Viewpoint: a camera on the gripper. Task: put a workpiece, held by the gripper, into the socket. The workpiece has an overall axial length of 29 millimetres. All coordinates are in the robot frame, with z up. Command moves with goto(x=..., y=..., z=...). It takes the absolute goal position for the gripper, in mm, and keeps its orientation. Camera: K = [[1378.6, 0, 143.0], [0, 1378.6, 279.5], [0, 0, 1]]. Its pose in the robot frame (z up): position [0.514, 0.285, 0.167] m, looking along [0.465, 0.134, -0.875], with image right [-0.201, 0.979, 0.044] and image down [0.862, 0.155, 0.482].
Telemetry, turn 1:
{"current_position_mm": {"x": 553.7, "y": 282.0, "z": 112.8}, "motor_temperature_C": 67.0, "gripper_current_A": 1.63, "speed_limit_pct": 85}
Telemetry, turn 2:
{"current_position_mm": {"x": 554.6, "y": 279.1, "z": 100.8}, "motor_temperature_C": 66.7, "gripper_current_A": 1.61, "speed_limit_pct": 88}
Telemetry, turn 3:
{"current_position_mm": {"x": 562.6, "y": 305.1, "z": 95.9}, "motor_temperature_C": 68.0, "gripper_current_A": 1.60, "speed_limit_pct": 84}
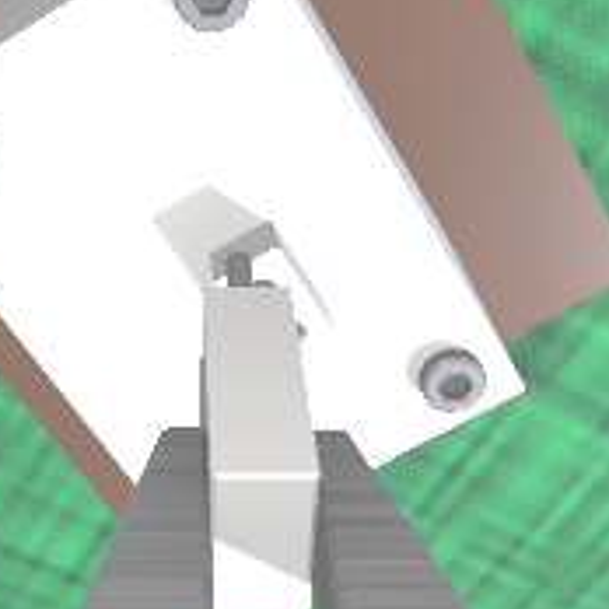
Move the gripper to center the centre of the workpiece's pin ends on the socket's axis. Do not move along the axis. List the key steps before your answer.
Now at {"x": 562.6, "y": 305.1, "z": 95.9}
Move by {"x": 9.2, "y": 7.4, "z": 0.0}
x: 562.6 + 9.2 = 571.8
y: 305.1 + 7.4 = 312.5
z: 95.9 + 0.0 = 95.9
Answer: goto(x=571.8, y=312.5, z=95.9)
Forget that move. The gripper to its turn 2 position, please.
goto(x=554.6, y=279.1, z=100.8)
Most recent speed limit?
84%
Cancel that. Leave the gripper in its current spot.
goto(x=562.6, y=305.1, z=95.9)
